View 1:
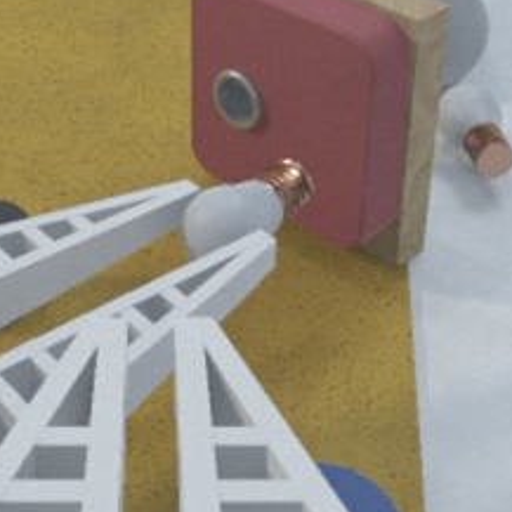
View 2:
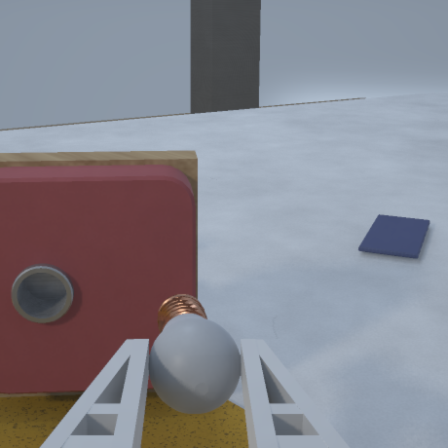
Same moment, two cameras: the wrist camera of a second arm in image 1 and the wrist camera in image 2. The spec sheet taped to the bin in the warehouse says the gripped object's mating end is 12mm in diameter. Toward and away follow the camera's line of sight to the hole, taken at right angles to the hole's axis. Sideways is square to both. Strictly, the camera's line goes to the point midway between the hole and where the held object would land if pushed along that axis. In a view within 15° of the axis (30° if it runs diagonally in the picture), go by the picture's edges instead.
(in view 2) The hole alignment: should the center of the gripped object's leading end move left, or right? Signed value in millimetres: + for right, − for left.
-35.9

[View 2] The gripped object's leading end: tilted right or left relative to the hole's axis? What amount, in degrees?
4° left

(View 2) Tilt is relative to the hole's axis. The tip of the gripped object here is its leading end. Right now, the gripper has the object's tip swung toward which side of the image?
Left

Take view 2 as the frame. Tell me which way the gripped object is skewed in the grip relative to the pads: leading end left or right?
left

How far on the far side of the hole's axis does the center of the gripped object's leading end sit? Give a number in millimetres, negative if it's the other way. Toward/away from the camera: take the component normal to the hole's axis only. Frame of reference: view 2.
-7.0

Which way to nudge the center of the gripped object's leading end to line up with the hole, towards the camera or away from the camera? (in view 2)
away
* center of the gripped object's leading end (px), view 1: (293, 181)
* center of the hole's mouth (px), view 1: (235, 101)
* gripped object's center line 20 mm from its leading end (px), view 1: (239, 220)
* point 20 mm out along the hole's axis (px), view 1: (180, 129)
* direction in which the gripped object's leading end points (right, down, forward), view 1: [0.68, -0.34, 0.65]
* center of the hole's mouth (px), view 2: (41, 295)
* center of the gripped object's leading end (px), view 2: (180, 315)
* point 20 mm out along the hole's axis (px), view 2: (30, 328)
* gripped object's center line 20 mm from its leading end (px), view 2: (191, 354)
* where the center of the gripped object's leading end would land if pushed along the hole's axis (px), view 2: (177, 285)
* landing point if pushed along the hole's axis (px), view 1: (344, 150)

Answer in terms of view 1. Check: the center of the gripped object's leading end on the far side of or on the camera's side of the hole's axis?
camera's side

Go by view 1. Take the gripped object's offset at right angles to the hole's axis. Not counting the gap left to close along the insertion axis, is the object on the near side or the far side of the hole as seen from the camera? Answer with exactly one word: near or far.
near

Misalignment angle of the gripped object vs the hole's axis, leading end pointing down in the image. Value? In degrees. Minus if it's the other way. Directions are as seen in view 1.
-3

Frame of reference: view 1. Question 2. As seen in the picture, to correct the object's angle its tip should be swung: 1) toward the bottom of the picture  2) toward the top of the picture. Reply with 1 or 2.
1
